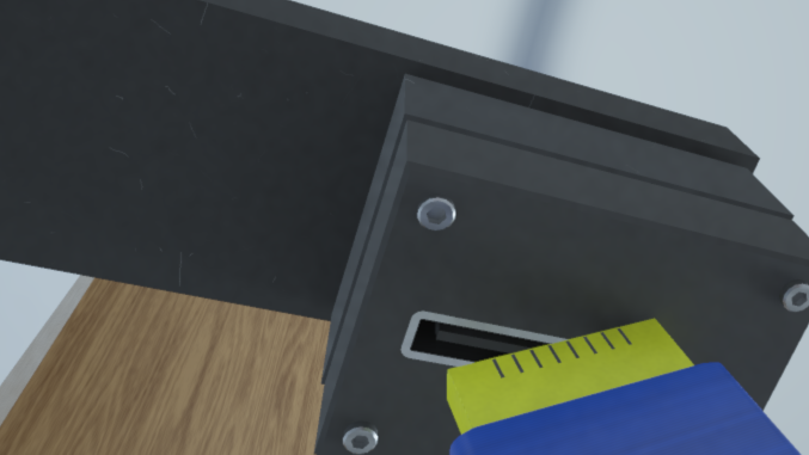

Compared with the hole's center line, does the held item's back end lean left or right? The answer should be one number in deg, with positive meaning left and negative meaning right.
-13

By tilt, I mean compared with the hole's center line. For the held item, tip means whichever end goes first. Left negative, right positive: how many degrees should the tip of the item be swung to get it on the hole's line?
13°

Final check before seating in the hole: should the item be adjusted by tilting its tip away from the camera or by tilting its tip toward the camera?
It should be adjusted by tilting its tip 7° away from the camera.

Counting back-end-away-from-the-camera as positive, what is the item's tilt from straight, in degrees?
7 degrees

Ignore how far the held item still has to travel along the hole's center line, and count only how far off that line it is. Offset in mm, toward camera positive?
1.9 mm

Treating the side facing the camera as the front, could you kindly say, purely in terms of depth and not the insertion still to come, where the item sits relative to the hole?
In front of it

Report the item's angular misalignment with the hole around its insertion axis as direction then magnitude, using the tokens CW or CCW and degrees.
CCW 17

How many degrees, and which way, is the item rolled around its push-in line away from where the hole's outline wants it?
17° counterclockwise.

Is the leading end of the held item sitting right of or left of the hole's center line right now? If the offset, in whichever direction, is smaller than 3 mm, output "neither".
Right

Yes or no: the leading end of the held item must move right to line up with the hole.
No
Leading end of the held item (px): (555, 355)
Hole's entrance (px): (521, 354)
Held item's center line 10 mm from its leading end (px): (588, 408)
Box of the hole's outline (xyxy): [409, 317, 627, 387]
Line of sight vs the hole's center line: 39°
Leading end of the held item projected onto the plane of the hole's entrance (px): (549, 335)
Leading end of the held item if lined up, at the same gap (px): (526, 375)
